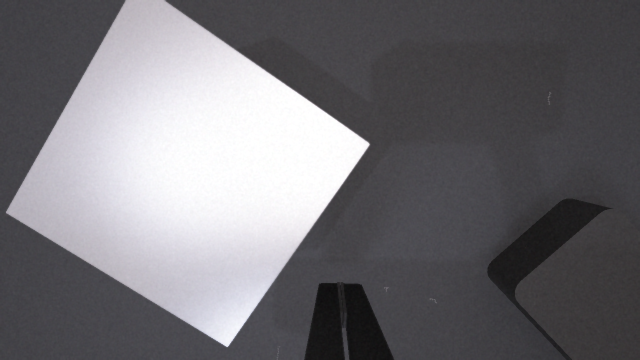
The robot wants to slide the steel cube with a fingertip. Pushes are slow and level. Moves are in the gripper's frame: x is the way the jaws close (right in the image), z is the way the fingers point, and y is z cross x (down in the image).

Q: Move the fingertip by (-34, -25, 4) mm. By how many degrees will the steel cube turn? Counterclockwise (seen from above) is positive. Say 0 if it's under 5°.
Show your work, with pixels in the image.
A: The push goes from (339, 288) to (251, 222).
In the image, it goes mostly left.
The center of mass is at (224, 166). Projected to the push's height, it's at (237, 161).
The push's line passes below the center of mass.
Pushing left, below the center of mass, turns it clockwise.
Answer: -21
